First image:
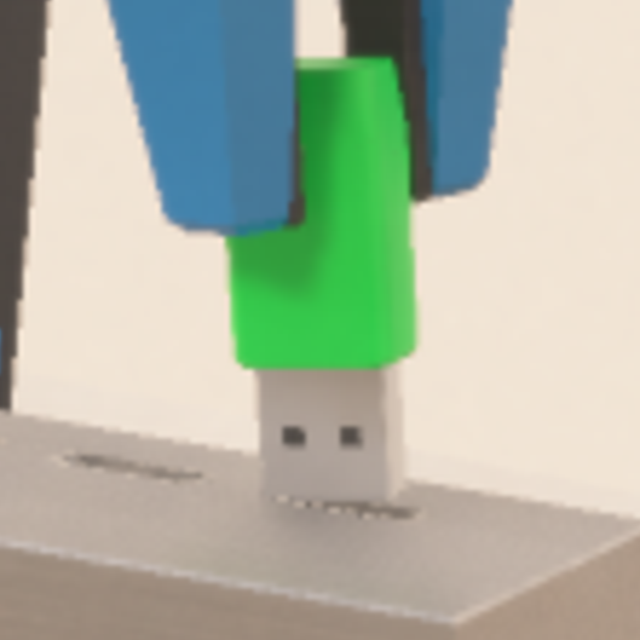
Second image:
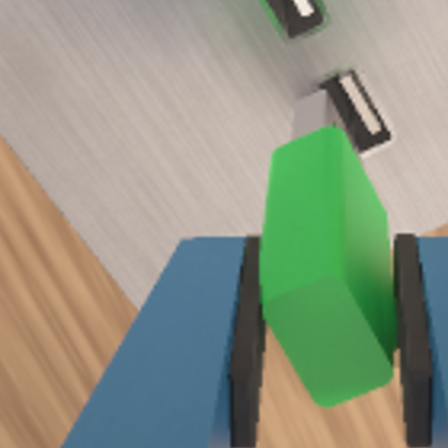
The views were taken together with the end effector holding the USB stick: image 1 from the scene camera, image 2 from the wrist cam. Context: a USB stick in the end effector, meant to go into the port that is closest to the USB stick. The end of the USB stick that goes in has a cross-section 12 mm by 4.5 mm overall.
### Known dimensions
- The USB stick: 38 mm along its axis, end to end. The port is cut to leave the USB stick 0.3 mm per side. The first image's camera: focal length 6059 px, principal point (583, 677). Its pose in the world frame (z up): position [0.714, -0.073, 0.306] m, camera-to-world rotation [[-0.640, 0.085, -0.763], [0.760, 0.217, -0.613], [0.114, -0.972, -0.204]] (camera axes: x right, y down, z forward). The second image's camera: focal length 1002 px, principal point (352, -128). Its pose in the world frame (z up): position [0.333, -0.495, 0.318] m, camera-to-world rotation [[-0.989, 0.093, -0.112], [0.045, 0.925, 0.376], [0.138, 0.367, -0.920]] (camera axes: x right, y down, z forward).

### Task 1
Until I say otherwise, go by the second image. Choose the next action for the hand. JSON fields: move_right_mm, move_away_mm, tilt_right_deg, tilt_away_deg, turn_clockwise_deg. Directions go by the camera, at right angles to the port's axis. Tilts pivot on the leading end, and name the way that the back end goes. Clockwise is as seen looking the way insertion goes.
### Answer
{"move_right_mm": 3.8, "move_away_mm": -1.2, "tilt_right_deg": 6, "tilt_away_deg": 8, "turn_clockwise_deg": -1}

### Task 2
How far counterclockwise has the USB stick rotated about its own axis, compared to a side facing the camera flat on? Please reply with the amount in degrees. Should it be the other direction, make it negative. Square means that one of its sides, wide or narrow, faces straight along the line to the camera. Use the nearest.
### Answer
26

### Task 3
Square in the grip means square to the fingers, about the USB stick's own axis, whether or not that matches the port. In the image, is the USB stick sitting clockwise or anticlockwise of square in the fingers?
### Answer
anticlockwise

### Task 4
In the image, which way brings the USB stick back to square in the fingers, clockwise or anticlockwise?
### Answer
clockwise
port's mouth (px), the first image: (347, 505)
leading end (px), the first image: (335, 496)
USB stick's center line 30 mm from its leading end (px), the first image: (314, 153)
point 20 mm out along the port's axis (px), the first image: (371, 280)
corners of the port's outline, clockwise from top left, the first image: (269, 497), (289, 489), (424, 512), (405, 520)
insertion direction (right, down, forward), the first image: [-0.11, 0.97, 0.20]
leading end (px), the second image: (329, 132)
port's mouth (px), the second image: (355, 111)
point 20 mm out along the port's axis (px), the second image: (381, 217)
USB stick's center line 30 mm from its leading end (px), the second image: (329, 287)
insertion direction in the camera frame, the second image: [-0.14, -0.37, 0.92]
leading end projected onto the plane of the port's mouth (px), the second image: (328, 126)
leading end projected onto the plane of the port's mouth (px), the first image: (333, 511)

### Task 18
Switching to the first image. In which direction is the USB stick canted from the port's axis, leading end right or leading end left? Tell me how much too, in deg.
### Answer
right, 10 degrees
